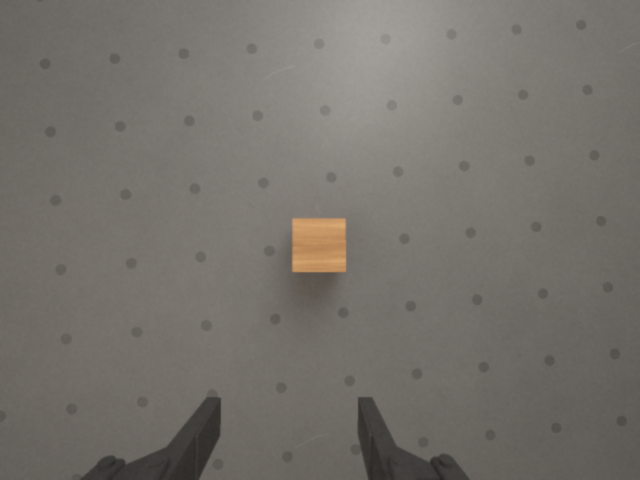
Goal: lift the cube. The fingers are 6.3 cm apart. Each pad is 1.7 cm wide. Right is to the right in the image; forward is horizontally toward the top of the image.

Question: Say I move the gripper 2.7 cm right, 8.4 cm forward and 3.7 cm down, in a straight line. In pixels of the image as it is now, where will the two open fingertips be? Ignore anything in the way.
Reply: [286, 235] and [391, 236]

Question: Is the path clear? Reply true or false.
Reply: true

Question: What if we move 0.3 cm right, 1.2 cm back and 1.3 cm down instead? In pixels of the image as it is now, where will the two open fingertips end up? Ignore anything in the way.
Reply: [236, 424] and [360, 423]

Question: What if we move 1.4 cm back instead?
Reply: [220, 446] and [357, 445]

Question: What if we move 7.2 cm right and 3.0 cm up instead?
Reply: [396, 462] and [567, 461]

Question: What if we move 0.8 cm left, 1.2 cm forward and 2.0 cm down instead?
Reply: [218, 369] and [337, 370]

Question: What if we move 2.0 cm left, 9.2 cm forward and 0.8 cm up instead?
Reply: [170, 213] and [314, 215]

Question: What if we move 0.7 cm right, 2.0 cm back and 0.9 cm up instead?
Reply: [230, 476] and [377, 475]

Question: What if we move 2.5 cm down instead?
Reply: [235, 388] and [350, 388]
